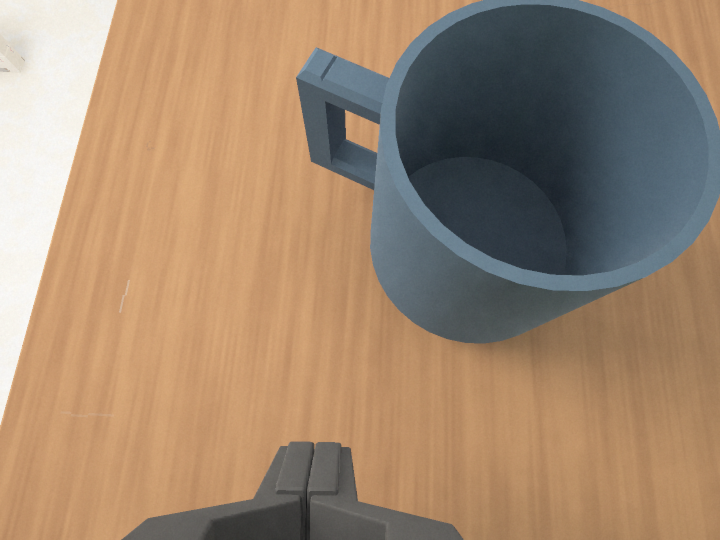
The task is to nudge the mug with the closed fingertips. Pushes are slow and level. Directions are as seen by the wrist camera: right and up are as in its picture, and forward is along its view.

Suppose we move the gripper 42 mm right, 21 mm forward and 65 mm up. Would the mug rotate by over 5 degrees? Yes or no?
No

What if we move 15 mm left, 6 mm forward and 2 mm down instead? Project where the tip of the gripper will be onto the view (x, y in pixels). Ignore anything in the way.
(261, 477)

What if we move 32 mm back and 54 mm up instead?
(297, 270)

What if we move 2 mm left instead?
(307, 482)

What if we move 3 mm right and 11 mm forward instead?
(328, 464)

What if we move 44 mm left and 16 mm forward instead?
(170, 456)
